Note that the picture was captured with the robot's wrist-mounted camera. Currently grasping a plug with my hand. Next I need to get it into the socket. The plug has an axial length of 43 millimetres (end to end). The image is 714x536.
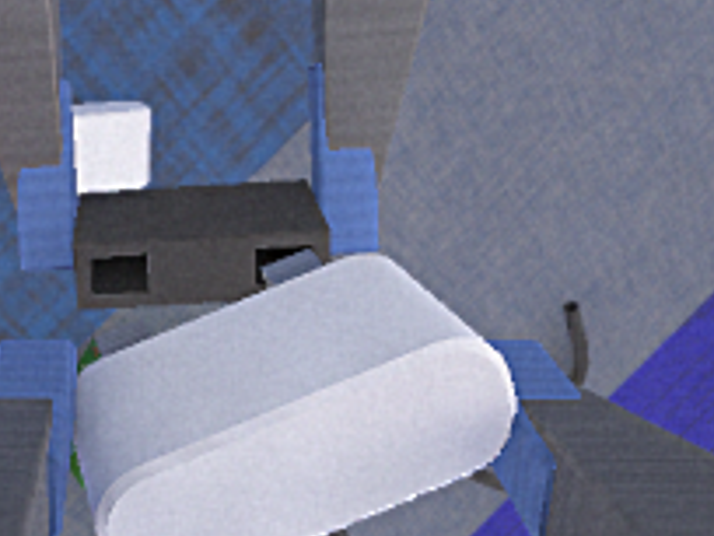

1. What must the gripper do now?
Tilt the plug's rear end 10° left, pivoting on its tip. Roll it 17° clockwise, as seen from its rear end. Then guide it straight in.
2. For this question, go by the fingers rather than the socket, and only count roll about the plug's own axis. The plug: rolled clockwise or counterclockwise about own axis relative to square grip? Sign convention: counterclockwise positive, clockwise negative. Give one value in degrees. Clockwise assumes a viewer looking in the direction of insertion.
21
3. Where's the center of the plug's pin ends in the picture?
(205, 305)
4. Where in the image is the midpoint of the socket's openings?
(202, 271)
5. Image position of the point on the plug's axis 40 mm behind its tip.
(303, 461)
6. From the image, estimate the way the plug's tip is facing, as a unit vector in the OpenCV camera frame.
[-0.16, -0.37, 0.91]
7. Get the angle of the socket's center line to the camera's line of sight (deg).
21°
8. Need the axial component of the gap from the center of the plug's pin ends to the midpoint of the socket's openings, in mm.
11.7 mm
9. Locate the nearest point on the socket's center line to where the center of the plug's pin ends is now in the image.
(206, 304)
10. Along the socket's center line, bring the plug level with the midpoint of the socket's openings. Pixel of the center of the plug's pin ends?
(201, 272)
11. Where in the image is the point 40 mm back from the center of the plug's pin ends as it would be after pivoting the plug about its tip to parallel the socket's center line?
(229, 471)
